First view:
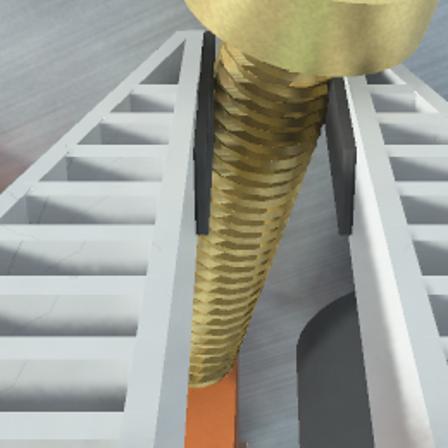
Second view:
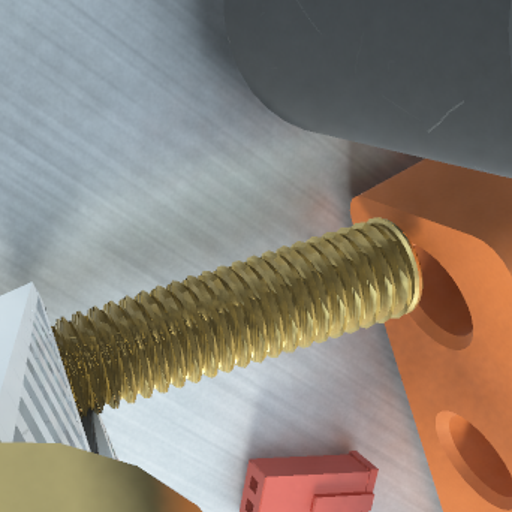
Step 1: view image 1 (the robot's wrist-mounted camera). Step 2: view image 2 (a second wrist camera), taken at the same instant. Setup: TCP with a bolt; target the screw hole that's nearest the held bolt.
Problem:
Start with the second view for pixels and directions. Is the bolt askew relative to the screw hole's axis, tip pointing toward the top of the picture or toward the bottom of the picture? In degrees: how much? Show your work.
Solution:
Tip at [392, 265]
50 mm back along its center line: [150, 342]
If it were straight, that would be at [166, 390]
The difference has a component of 47.7 px toward the top of the picture
At about 5.31 px/mm, that's 47.7 / 5.31 = 9.0 mm
Its rear end leans asin(9.0 / 50) = 10° that way, so its tip points toward the bottom of the picture
Answer: Down, 10°
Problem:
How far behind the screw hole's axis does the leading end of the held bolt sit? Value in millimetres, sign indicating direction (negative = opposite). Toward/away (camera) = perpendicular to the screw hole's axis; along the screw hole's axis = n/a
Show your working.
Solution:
The second view: tip at [392, 265], screw hole at [428, 295]
The first view: tip at [190, 347], screw hole at [143, 362]
Let g be the gap along the axis, d the offset away from the second view's camera, and s the offset downward in the second view
s ≈ -8.4 mm
In the second view it looks 2.2 mm out along the axis: 0.91 g + 0.42 d + 0.01 s = 2.2
In the first view it looks 1.4 mm out along the axis: 0.54 g + 0.78 d - 0.32 s = 1.4
Solving: g = 4.8 mm, d = -5.0 mm
Answer: -5.0
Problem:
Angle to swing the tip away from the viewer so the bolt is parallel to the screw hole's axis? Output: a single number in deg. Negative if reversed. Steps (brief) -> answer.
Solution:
If it were straight, the bolt would be seen about 66° from end-on
It's seen about 60° from end-on
Its rear end leans 66 - 60 = 6° toward the viewer, so its tip points away from the viewer
Answer: -6
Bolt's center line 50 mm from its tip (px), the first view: [240, 185]
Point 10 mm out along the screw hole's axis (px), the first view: [140, 334]
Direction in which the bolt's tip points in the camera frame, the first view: [-0.21, 0.76, 0.61]
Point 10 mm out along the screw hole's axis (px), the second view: [384, 320]
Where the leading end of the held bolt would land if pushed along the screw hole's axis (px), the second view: [414, 253]
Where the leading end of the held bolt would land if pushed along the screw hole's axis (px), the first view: [190, 361]
